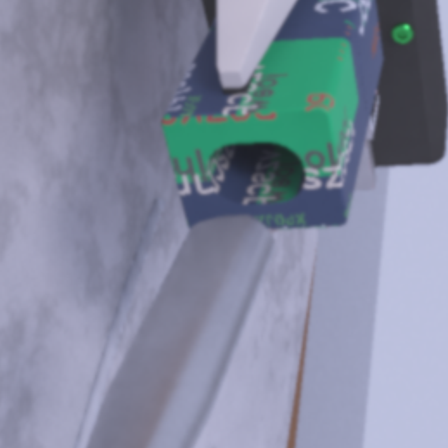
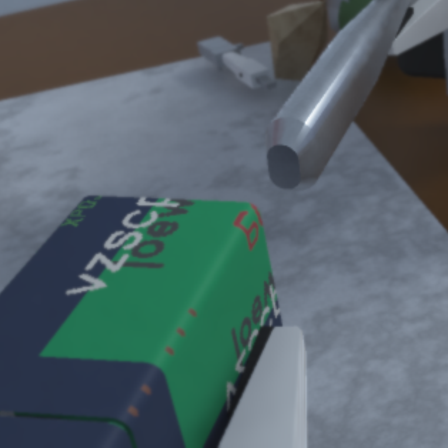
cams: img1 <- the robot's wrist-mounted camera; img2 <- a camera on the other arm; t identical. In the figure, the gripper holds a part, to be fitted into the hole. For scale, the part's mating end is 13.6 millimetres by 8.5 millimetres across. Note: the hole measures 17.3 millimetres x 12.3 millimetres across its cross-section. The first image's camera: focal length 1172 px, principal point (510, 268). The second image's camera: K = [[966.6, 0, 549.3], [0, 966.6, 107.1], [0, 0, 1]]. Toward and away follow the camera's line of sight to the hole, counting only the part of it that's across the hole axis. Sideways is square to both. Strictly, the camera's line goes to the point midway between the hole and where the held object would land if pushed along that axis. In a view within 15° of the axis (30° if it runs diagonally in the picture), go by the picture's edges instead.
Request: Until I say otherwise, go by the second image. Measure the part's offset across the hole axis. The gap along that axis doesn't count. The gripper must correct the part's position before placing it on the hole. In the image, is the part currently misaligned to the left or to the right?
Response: To the right

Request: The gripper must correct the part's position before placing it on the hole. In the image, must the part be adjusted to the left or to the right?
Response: To the left

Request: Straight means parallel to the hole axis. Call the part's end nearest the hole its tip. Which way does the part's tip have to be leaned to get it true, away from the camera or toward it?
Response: Away

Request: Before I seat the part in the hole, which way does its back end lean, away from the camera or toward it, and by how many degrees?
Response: Away from the camera, by 2 degrees.

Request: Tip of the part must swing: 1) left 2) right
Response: 2

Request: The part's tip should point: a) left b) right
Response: b

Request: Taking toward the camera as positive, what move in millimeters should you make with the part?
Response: -4.9 mm
